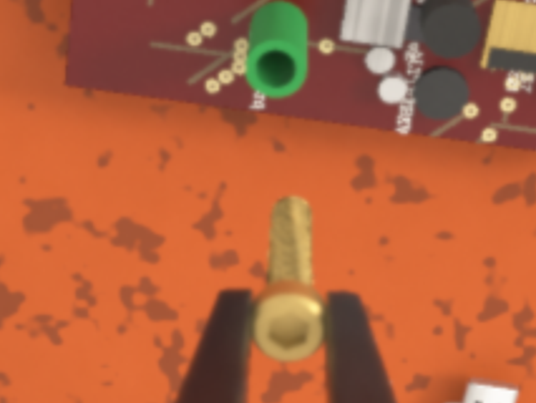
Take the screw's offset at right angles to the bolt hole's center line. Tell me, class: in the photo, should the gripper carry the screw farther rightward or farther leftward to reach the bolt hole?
It should carry it farther leftward.

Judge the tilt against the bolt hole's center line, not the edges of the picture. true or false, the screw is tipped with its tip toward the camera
false
